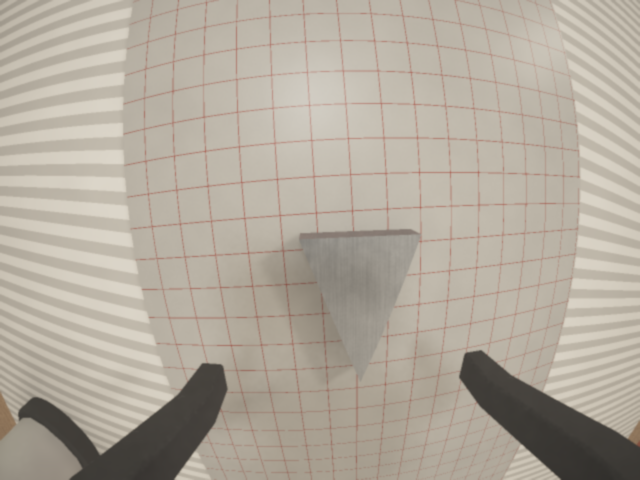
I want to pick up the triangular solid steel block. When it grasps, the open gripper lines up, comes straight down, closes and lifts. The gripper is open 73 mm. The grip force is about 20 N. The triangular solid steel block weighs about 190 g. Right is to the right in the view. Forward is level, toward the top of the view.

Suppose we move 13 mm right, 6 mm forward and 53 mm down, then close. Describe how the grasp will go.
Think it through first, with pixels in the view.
Open fingertips: (281, 297) and (437, 291)
Their height above the table: 4 mm
Way in: clear.
The fingers overlap it by 10 mm from their tips.
Width at the pads: 31 mm
Once gripped, the pads press on it about 20° from head-on.
Weight: about 190 g
Center of mass: (359, 286), 5 mm horizontally from the middle of where it's gripped
The pads can hold that.
Answer: It's held firmly, and lifts cleanly.

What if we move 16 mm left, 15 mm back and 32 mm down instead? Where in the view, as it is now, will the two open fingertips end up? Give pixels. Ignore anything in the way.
(212, 358) and (386, 357)

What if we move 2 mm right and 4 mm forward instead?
(228, 366) and (468, 353)

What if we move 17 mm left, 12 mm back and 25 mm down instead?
(205, 361) and (389, 360)

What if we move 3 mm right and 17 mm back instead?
(241, 417) and (457, 402)

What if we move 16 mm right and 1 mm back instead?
(278, 384) and (499, 362)

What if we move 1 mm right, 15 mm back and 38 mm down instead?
(253, 353) and (420, 346)
